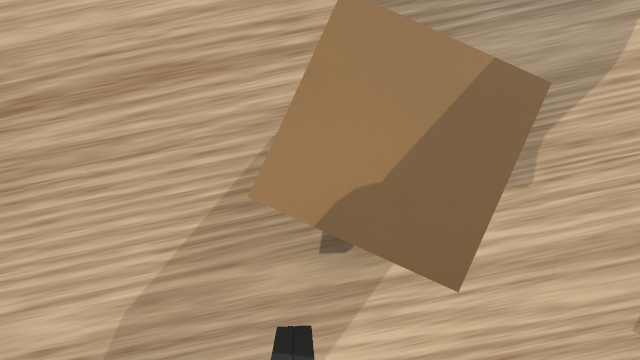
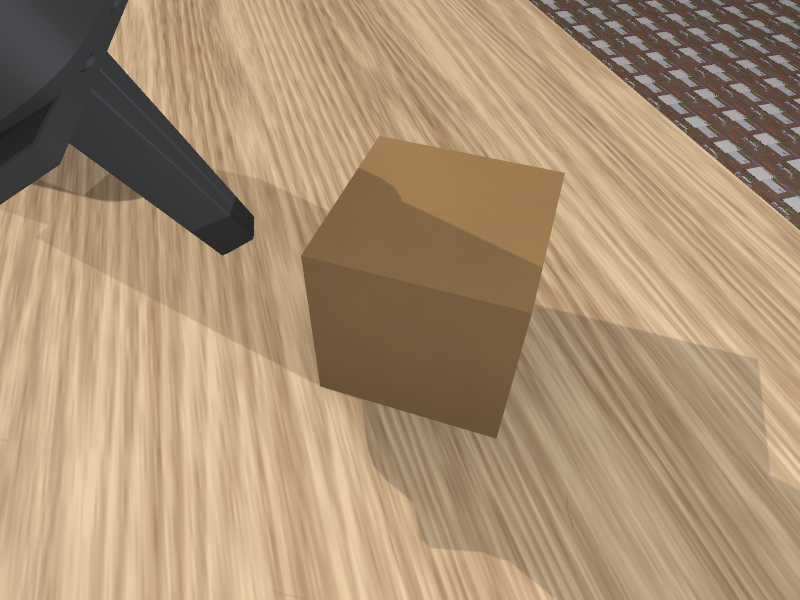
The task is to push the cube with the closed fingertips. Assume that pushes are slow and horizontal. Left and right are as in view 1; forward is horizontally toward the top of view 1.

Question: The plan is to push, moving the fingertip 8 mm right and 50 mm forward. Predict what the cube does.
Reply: It slides, and turns clockwise by about 15° (seen from above).
